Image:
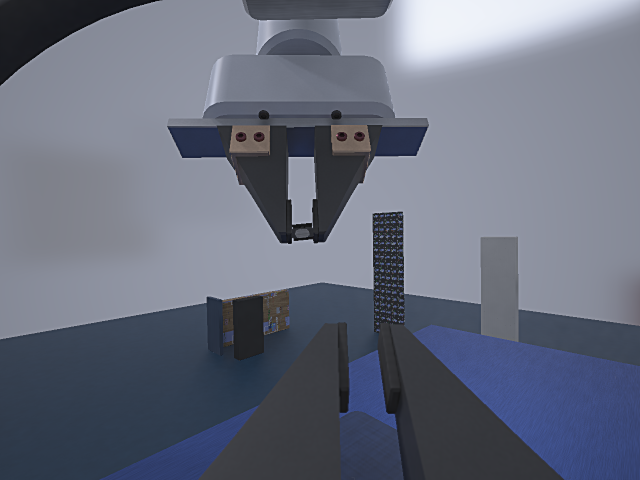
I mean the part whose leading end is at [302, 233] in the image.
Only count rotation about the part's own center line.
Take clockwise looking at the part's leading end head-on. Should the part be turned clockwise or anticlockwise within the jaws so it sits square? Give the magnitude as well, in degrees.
Clockwise, 4.6 degrees
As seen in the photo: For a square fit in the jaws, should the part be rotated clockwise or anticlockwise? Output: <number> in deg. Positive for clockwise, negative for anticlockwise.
4.6
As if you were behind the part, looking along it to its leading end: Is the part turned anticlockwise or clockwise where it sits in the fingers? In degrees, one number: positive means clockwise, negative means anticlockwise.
4.6
